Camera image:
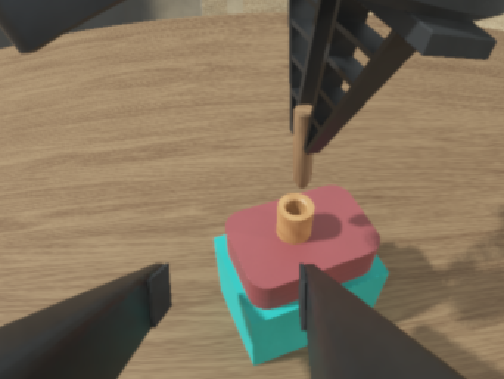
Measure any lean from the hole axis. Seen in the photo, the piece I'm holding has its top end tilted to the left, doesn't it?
Yes
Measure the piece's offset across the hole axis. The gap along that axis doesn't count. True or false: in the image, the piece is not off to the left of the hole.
True
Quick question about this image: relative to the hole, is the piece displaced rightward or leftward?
It's displaced rightward.
